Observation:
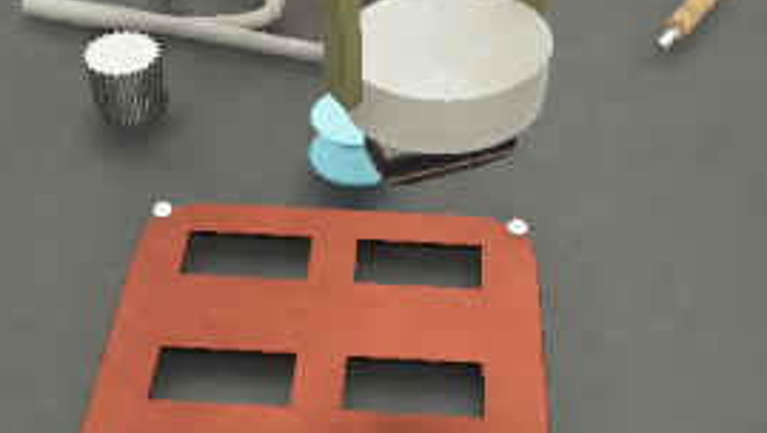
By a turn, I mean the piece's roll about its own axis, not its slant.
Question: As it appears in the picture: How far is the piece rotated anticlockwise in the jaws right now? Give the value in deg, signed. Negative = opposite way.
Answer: -14
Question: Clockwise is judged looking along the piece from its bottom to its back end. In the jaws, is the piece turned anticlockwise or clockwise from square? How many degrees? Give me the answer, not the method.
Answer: 14 deg anticlockwise
